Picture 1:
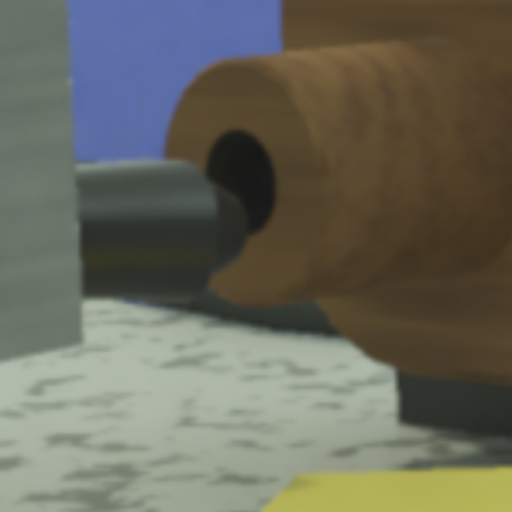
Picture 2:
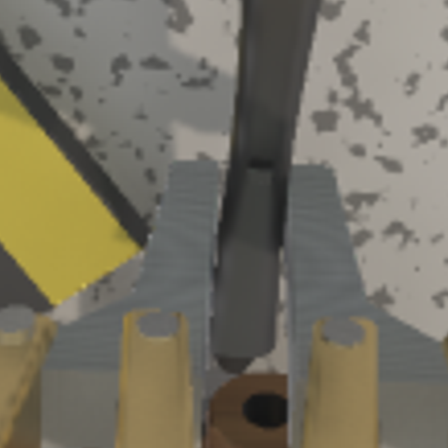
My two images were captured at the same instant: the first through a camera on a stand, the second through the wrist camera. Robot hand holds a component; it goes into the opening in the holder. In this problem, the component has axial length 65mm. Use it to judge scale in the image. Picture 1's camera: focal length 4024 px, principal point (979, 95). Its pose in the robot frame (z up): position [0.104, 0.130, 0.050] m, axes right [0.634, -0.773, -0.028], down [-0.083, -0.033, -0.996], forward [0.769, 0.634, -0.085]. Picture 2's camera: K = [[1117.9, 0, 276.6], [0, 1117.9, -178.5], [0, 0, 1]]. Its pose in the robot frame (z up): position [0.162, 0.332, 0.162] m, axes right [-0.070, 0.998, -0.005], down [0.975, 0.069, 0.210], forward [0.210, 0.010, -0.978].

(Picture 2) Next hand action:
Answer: Tilt the component's back end 2.9° left and 4.8° farther from the camera, pivoting on its tip. Shift the component 5.4 mm right and 2.0 mm closer to the camera. Then guide it straight in.
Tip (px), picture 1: (226, 228)
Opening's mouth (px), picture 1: (240, 183)
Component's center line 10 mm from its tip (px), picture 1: (97, 232)
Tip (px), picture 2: (233, 361)
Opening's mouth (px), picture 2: (267, 410)
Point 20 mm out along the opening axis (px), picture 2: (277, 286)
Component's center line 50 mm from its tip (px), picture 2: (273, 53)
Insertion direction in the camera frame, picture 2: [-0.07, 0.98, 0.21]
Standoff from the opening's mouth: 5.9 mm
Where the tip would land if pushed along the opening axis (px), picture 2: (230, 397)
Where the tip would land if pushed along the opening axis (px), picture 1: (295, 219)

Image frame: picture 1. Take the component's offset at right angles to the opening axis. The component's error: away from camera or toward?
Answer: Toward the camera.

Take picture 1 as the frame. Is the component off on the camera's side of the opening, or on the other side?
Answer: the camera's side
